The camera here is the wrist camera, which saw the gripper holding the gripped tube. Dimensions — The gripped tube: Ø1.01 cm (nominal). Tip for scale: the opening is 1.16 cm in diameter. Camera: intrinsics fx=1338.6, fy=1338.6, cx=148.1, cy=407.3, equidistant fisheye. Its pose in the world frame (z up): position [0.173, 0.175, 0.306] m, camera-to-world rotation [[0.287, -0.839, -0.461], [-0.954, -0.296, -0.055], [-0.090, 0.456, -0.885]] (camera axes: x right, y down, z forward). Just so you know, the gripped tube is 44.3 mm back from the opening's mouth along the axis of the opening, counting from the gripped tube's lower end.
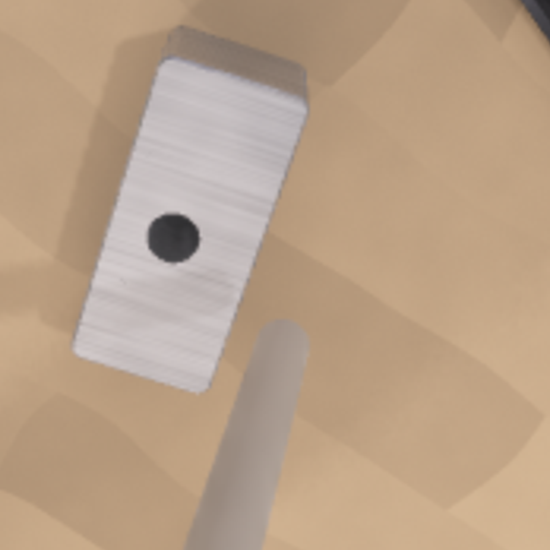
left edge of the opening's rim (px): [146, 235]

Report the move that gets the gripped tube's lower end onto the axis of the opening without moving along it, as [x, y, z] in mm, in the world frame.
[-2.9, 23.9, 0.0]
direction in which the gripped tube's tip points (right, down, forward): [0.19, -0.38, 0.91]
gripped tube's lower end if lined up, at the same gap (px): [155, 319]
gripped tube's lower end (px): [282, 344]
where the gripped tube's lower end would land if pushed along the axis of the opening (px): [282, 260]

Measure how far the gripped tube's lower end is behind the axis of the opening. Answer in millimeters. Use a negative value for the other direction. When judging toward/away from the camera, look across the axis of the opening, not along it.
2.4

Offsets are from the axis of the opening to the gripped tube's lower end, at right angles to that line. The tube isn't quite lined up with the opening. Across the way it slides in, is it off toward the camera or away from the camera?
away

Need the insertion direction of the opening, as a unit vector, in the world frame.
[0.00, 0.00, -1.00]
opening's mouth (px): [173, 238]

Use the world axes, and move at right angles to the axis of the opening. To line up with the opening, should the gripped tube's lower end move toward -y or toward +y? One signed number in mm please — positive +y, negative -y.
23.9
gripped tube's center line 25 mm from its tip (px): [268, 394]

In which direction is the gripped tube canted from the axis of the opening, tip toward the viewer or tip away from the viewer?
away

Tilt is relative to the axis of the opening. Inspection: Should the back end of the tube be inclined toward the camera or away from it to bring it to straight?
The back end should be inclined 4° away from the camera.
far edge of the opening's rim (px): [171, 263]
